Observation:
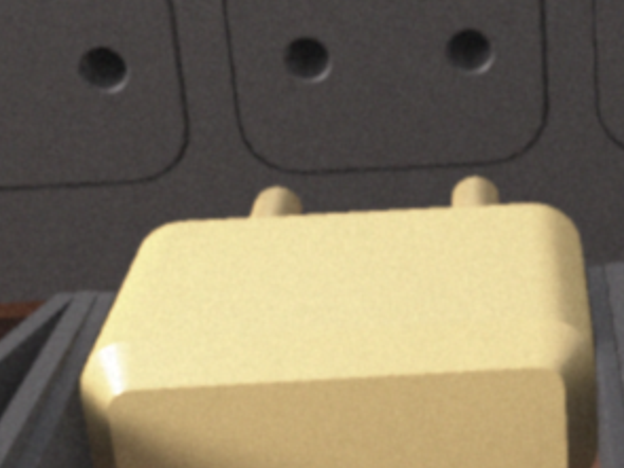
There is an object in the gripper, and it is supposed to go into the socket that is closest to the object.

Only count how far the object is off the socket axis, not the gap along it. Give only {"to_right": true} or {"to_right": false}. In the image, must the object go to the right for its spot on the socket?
{"to_right": false}
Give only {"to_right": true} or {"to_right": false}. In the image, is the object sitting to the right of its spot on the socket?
{"to_right": true}
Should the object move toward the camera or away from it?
toward
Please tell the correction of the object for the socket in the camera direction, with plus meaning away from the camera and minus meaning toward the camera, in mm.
-2.5 mm
